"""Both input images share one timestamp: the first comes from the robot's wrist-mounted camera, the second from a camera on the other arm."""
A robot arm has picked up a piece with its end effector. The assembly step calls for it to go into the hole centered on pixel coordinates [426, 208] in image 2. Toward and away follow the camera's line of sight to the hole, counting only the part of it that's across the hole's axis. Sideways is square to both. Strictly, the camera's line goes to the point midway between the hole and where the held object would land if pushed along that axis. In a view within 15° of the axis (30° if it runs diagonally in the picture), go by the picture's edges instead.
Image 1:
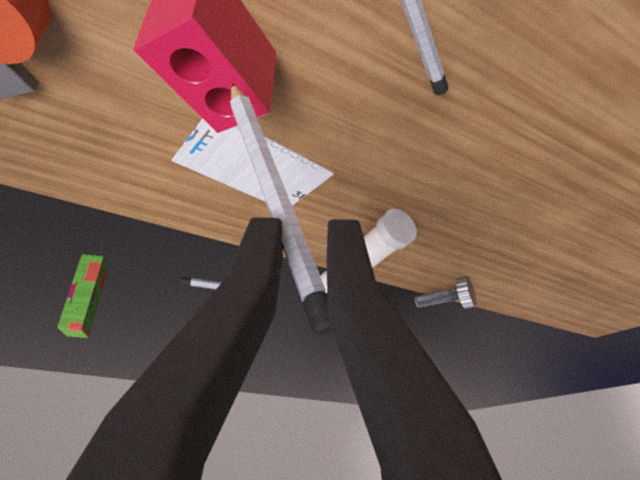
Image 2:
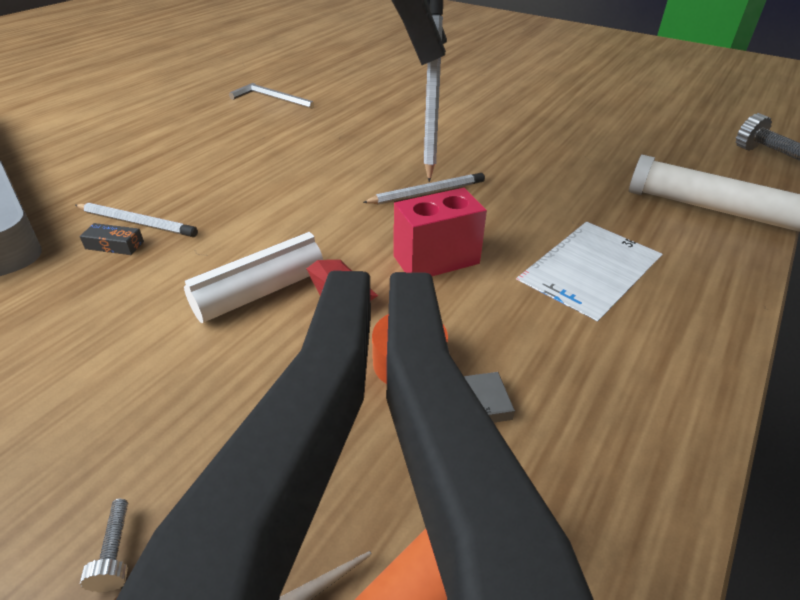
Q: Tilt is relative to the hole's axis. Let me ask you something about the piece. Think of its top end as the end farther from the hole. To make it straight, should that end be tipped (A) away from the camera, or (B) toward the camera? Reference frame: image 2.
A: B
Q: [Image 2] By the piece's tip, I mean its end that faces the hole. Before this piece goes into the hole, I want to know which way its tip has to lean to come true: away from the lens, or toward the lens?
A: Away from the lens
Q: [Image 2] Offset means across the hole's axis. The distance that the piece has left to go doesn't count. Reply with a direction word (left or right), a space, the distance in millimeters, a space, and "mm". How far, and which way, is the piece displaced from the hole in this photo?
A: right 1.1 mm
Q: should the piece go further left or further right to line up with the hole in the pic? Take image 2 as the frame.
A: further left
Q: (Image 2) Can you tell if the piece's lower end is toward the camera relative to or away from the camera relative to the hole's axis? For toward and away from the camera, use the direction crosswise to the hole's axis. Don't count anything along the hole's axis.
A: Away
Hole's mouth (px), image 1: x=190, y=66
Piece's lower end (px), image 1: x=232, y=84
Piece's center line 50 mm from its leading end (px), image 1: x=272, y=187
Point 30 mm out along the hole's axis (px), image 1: x=175, y=125
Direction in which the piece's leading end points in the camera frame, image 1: [-0.34, -0.81, 0.48]
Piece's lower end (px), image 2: x=429, y=182
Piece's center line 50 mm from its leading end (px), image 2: x=432, y=91
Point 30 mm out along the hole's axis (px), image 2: x=428, y=161
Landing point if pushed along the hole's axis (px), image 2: x=428, y=194
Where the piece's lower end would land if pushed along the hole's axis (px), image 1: x=235, y=68
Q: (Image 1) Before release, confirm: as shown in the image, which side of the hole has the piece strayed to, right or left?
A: Right
